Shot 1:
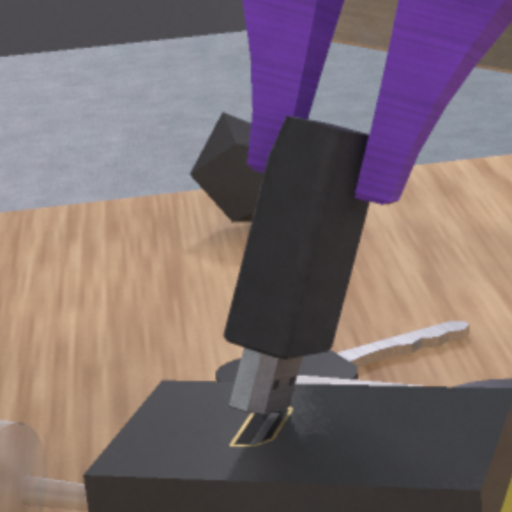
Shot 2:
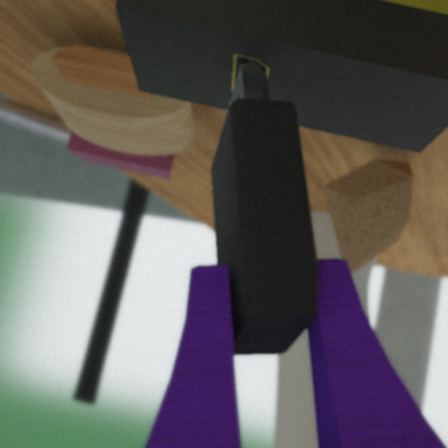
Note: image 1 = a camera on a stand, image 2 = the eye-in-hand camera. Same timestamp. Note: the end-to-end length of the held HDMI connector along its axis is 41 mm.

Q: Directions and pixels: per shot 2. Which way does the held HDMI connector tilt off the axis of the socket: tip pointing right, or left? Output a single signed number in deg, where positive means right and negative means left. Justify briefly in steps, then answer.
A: Tip at [246, 91]
30 mm back along its center line: [262, 261]
If it were straight, that would be at [204, 272]
The difference has a component of 52.1 px right
At about 6.84 px/mm, that's 52.1 / 6.84 = 7.6 mm
Its tail end leans asin(7.6 / 30) = 15° that way, so its tip points left
Final answer: -15
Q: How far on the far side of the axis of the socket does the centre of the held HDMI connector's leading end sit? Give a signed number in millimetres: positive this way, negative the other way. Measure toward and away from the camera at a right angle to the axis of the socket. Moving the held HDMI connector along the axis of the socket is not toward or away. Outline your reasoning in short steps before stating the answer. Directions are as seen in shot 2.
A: Shot 2: tip at [246, 91], socket at [249, 77]
Shot 1: tip at [262, 407], socket at [264, 423]
Let g be the gap along the axis, d the offset away from shot 2's camera, and s the offset to the right in shot 2
s ≈ -0.1 mm
In shot 2 it looks 2.3 mm out along the axis: 0.92 g + 0.39 d = 2.3
In shot 1 it looks 2.3 mm out along the axis: 0.91 g - 0.38 d - 0.14 s = 2.3
Solving: g = 2.5 mm, d = 0.0 mm
Final answer: 0.0
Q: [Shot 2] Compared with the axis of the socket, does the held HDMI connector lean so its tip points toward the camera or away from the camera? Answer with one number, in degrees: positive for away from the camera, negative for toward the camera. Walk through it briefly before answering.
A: If it were straight, the held HDMI connector would be seen about 69° from end-on
It's seen about 52° from end-on
Its tail end leans 69 - 52 = 17° toward the camera, so its tip points away from the camera
Final answer: 17
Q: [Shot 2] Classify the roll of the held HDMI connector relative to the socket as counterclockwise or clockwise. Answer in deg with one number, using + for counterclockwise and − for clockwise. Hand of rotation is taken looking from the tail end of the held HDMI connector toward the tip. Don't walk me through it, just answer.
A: -8
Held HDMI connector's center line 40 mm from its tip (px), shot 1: [333, 131]
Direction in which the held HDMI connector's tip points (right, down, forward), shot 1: [-0.25, 0.96, 0.11]
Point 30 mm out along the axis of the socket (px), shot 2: [208, 256]
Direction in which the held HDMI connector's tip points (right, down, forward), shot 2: [-0.07, -0.87, 0.49]
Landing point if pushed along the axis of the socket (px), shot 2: [249, 77]
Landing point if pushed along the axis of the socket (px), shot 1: [263, 423]
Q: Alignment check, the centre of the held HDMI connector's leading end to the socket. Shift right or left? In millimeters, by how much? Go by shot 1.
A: 0.0 mm
